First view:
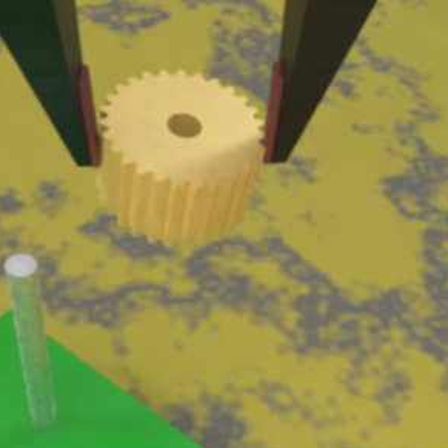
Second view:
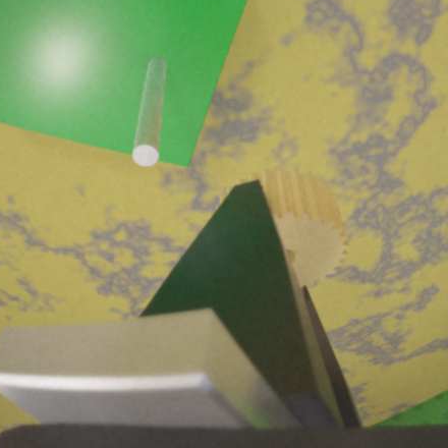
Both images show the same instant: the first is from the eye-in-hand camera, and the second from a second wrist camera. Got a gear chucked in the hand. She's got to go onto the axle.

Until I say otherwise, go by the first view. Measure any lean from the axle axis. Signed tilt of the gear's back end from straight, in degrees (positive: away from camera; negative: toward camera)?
-6°
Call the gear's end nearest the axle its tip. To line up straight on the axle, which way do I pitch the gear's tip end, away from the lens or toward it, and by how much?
Toward the lens, 6°
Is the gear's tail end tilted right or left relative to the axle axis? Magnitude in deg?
right, 2°
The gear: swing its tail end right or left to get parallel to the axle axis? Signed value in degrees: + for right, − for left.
-2
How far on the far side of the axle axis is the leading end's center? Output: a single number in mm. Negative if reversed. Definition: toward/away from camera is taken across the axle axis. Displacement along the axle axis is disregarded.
19.4
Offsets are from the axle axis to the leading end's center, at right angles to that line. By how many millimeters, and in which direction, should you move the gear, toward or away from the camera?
19.4 mm toward the camera
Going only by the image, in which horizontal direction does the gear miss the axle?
Rightward
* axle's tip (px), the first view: (21, 265)
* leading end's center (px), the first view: (174, 190)
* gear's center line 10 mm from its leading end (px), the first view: (181, 144)
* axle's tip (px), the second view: (145, 155)
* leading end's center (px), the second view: (277, 212)
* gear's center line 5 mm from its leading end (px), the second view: (279, 228)
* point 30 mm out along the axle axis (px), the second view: (135, 265)
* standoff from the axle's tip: 1.6 mm
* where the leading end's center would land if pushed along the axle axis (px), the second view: (275, 207)
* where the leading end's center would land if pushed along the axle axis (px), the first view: (173, 197)
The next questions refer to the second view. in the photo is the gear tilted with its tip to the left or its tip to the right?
right
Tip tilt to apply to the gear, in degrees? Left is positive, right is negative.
+5°
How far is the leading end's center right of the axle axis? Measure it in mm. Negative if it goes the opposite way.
28.0
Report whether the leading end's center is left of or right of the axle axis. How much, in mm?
right, 28.0 mm
